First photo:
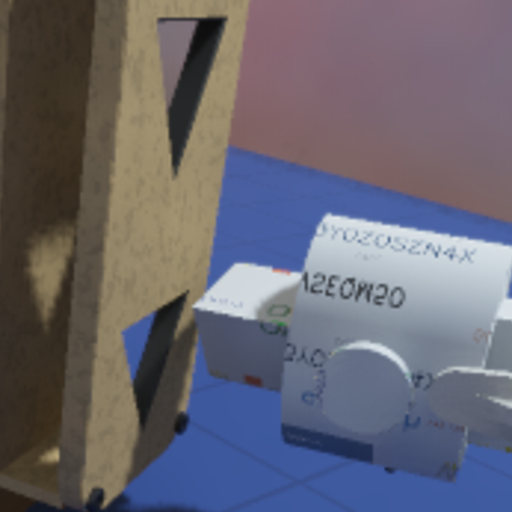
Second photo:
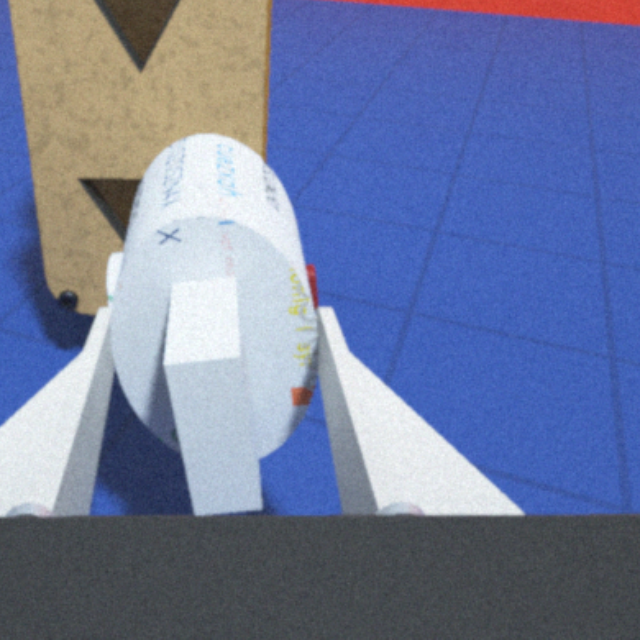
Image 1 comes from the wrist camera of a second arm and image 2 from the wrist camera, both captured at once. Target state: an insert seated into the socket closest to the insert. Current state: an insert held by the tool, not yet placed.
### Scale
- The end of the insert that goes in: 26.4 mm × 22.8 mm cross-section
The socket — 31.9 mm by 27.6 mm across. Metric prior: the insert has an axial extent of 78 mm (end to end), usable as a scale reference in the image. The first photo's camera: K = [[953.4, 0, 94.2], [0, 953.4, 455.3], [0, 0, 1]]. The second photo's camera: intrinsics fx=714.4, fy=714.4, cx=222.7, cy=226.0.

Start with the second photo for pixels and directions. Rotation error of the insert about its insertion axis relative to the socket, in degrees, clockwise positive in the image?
-8
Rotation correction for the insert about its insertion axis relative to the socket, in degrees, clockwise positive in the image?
+8
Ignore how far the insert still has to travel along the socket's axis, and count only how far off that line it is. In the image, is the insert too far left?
No
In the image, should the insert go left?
Yes
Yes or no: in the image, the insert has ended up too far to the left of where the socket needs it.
No
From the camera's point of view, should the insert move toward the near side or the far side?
Toward the far side.
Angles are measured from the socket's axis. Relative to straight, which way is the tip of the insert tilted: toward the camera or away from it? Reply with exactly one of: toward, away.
away
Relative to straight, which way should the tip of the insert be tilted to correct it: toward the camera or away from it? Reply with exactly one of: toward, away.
toward
